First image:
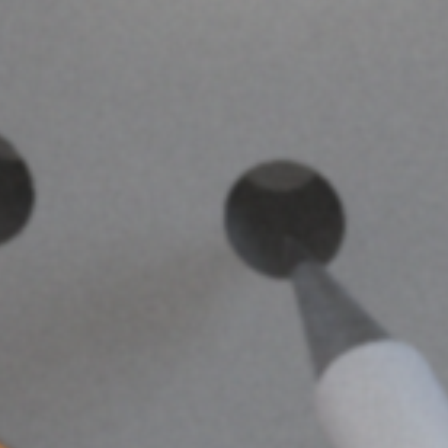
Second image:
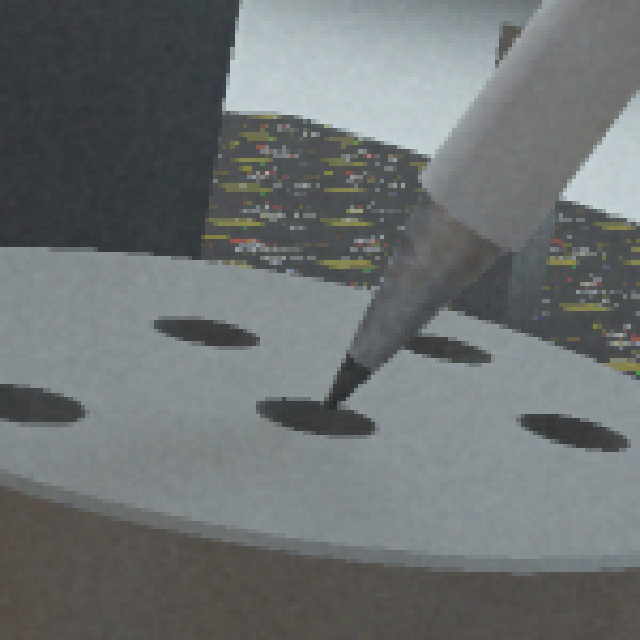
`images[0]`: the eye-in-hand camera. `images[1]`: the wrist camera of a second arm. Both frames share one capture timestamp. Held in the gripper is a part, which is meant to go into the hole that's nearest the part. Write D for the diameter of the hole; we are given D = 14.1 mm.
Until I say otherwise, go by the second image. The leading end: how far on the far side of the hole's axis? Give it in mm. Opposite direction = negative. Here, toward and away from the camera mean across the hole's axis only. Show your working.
The second image: leading end at (328, 406), hole at (316, 417)
The first image: leading end at (288, 240), hole at (285, 221)
Let g be the gap along the axis, d the offset away from the second image's camera, and s the offset to the right in the second image
s ≈ 1.1 mm
In the second image it looks 1.4 mm out along the axis: 0.96 g + 0.27 d = 1.4
In the first image it looks 2.1 mm out along the axis: 0.28 g - 0.78 d + 0.56 s = 2.1
Solving: g = 1.8 mm, d = -1.3 mm
=> -1.3
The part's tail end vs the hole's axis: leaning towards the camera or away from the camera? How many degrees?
7° towards
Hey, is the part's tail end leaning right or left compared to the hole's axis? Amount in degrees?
24° right
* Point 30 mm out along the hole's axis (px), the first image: (293, 310)
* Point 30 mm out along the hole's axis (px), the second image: (363, 154)
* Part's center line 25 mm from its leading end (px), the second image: (457, 229)
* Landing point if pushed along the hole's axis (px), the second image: (325, 422)
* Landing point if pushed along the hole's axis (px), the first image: (287, 235)
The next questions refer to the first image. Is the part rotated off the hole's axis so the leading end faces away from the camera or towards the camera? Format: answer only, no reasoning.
Towards
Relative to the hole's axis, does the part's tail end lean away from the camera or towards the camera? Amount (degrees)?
20° away
